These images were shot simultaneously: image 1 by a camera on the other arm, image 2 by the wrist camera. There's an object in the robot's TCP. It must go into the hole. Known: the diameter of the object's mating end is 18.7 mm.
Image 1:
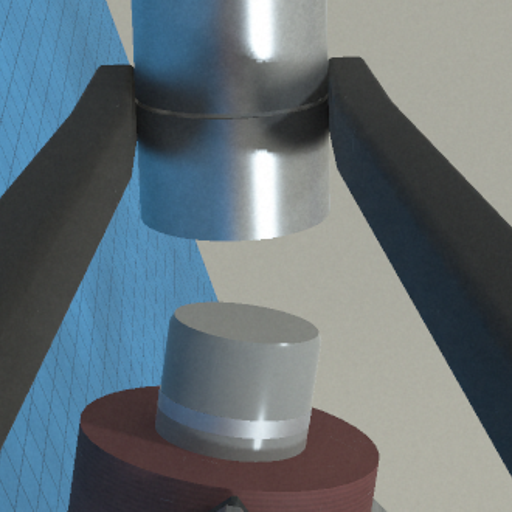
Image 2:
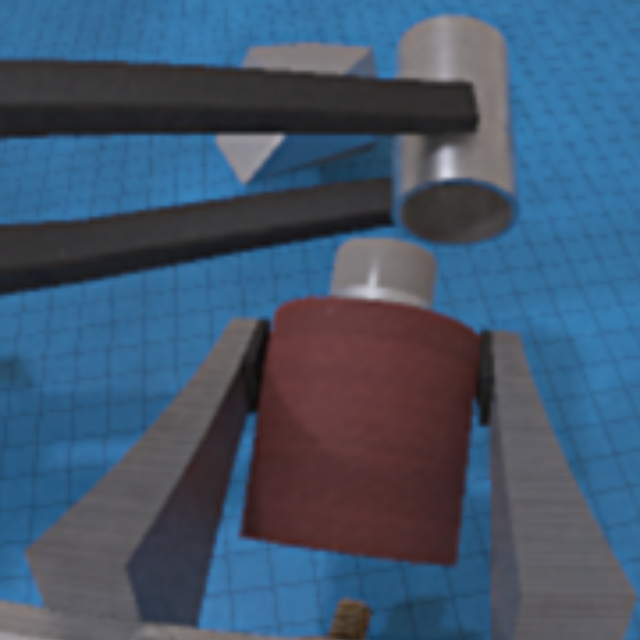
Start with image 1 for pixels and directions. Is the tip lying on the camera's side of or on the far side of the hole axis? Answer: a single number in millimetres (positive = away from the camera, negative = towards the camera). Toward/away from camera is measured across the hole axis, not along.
-12.7
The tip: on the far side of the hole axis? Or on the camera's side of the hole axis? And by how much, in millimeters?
Camera's side, 12.7 mm
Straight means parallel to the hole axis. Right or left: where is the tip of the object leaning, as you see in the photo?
right
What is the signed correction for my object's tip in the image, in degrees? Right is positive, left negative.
-9.7°
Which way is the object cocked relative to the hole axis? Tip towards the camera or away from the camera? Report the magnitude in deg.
Away, 6.3°
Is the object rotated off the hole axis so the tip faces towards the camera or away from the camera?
Away
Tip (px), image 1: (246, 322)
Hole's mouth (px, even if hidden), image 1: (235, 211)
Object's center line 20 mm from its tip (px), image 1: (224, 479)
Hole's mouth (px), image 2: (456, 215)
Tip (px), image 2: (387, 256)
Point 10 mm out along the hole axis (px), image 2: (457, 260)
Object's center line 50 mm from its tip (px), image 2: (350, 533)
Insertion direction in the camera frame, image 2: [0.00, -0.90, 0.44]
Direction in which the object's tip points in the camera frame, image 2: [0.12, -0.95, 0.29]
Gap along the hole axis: 10.2 mm
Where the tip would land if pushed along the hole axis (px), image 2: (389, 209)
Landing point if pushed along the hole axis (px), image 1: (244, 242)
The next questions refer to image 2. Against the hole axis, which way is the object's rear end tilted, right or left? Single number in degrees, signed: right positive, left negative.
-6.7
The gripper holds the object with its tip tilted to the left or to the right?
The tip is tilted to the right.
